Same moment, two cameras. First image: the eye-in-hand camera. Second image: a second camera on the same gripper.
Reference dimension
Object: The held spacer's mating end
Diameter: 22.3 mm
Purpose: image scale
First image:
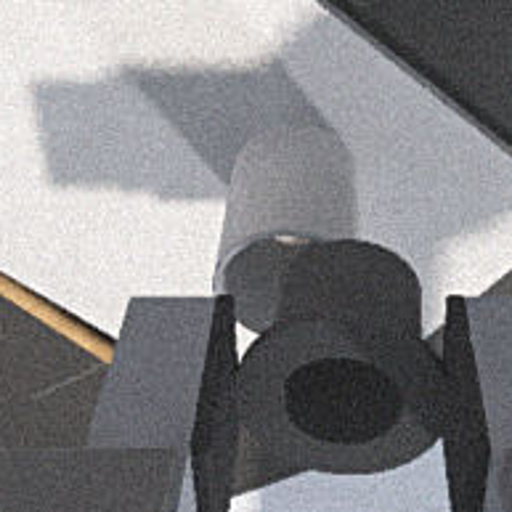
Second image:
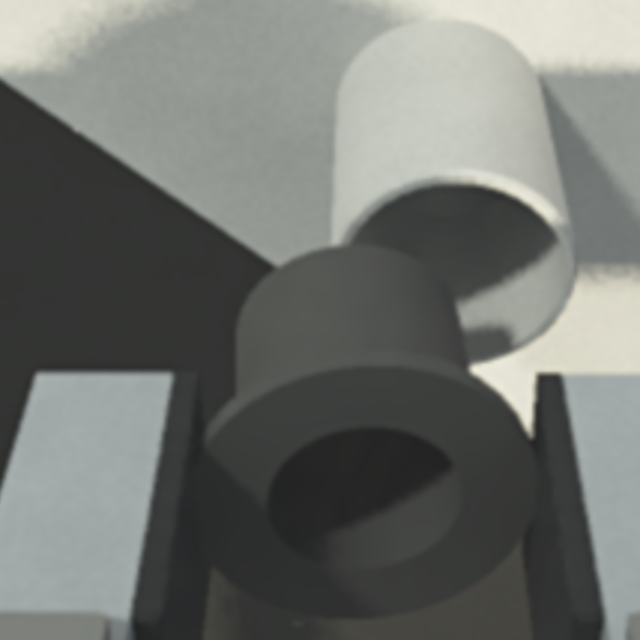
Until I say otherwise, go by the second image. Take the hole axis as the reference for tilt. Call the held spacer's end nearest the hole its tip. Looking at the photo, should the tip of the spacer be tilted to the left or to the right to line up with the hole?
To the right.
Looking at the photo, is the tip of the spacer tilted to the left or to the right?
To the left.
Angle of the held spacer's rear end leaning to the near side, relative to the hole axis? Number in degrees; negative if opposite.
0
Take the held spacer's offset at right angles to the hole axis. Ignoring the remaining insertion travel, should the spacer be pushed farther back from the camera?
No.
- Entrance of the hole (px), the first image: [287, 290]
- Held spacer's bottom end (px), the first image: [351, 295]
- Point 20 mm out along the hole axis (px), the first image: [280, 383]
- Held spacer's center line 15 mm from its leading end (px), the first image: [345, 365]
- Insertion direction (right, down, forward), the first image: [0.00, -0.49, 0.87]
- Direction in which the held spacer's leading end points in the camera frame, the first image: [0.07, -0.49, 0.87]
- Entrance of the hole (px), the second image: [453, 274]
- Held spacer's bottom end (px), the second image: [349, 335]
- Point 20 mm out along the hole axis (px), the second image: [466, 413]
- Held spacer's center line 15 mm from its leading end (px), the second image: [359, 443]
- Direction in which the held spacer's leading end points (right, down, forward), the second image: [-0.07, -0.48, 0.87]
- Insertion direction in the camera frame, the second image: [0.00, -0.48, 0.88]
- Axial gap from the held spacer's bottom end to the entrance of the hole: 5.1 mm
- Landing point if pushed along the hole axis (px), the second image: [349, 302]
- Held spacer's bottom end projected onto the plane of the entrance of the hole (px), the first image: [351, 273]
